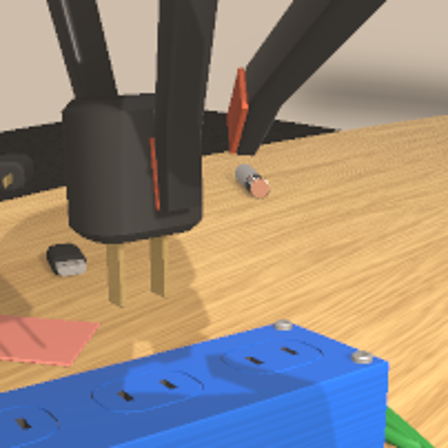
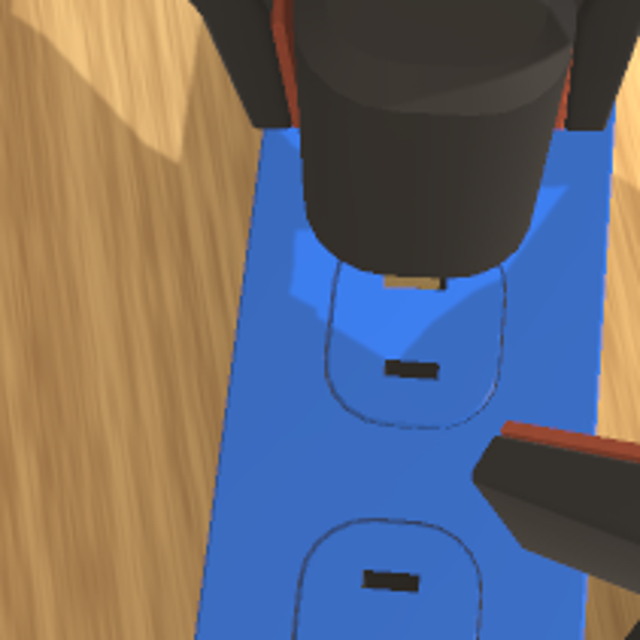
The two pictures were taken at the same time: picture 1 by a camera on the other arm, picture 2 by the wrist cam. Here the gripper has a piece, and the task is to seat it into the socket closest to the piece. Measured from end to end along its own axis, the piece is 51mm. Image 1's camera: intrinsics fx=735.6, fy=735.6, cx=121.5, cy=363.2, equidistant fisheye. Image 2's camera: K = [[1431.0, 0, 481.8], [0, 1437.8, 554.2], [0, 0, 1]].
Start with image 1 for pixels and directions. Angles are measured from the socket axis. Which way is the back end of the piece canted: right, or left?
It's canted right.

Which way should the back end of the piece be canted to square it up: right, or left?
It should be canted left.

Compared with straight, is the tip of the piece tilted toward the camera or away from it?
The tip is tilted 2.7° away from the camera.
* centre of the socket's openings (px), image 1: (146, 390)
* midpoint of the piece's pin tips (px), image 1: (139, 300)
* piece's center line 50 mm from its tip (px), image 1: (131, 101)
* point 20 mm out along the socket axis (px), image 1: (141, 318)
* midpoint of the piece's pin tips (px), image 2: (411, 233)
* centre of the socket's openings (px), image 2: (416, 324)
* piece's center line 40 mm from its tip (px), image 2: (430, 9)
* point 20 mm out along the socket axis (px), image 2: (413, 253)
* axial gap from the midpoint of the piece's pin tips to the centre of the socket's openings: 24.9 mm
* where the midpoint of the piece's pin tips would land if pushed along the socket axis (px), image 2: (415, 324)
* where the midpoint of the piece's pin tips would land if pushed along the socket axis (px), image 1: (146, 390)
